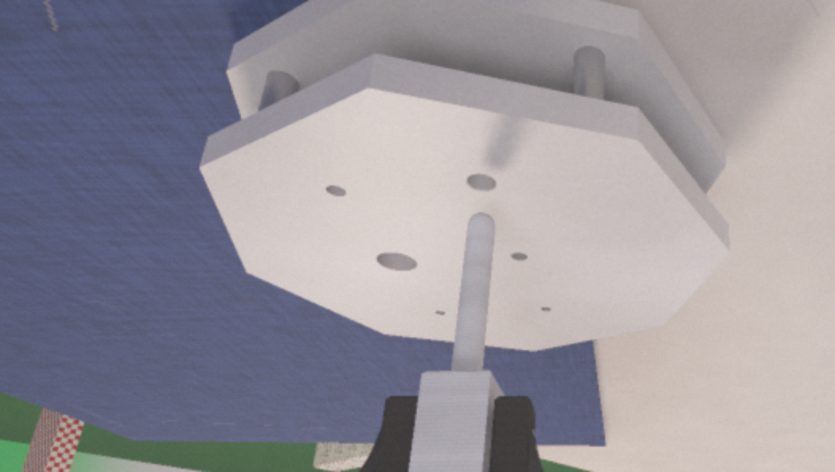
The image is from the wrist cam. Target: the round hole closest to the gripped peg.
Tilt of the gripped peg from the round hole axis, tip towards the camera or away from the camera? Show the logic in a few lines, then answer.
If it were straight, the gripped peg would be seen about 59° from end-on
It's seen about 54° from end-on
Its rear end leans 59 - 54 = 5° towards the camera, so its tip points away from the camera
So: away

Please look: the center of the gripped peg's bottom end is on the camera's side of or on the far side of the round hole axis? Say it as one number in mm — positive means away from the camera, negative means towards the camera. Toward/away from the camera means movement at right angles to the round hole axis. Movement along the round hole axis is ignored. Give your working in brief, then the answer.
Tip at (482,215), round hole at (481,182)
Gap along the axis ≈ 4.7 mm
Pushed straight in, it lands at (485,190)
Its miss has a component of 6.7 px away from the camera
Scale that way ≈ 3.51 px/mm
Offset = 6.7 / 3.51 = 1.9 mm
So: +1.9

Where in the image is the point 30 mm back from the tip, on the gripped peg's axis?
(464,391)

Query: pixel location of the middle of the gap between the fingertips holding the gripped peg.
(463,404)

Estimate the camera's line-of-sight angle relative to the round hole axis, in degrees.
56 degrees

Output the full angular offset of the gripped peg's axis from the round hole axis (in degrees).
5 degrees
